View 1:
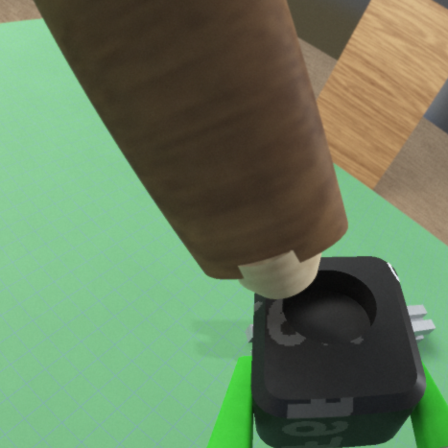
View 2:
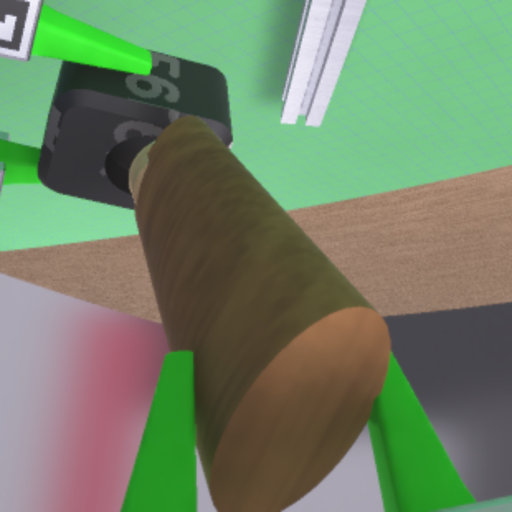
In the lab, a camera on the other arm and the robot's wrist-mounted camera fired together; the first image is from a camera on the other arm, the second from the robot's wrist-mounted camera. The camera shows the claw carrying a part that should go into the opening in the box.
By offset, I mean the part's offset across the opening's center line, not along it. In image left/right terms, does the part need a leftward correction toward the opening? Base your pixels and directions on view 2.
Yes
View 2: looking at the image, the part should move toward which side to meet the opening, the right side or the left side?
the left side
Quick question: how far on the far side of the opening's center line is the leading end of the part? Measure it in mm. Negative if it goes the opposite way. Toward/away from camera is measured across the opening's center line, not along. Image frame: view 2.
-8.0
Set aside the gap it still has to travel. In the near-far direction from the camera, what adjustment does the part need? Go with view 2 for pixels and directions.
Move it farther from the camera.
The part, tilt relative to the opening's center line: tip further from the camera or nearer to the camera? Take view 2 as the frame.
Further
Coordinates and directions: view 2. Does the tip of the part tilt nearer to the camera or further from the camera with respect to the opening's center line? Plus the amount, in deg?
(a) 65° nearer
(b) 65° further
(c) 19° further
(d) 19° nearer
c
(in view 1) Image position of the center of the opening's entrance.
(329, 304)
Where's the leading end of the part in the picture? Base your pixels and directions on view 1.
(286, 275)
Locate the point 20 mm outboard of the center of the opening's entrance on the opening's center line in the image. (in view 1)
(341, 228)
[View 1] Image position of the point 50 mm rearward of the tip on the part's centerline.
(162, 11)
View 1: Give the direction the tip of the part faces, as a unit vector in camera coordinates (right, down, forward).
[0.36, 0.81, 0.46]
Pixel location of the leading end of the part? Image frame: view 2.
(166, 166)
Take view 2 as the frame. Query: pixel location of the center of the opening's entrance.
(148, 167)
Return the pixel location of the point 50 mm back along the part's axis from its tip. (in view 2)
(243, 323)
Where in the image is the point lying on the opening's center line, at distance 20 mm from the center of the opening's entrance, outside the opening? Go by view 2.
(145, 240)
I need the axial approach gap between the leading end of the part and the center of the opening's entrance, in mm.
7.3 mm
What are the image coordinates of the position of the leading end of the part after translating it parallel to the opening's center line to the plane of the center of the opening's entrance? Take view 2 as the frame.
(166, 141)
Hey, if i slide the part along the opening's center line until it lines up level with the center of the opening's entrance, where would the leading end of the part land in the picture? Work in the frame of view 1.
(285, 299)
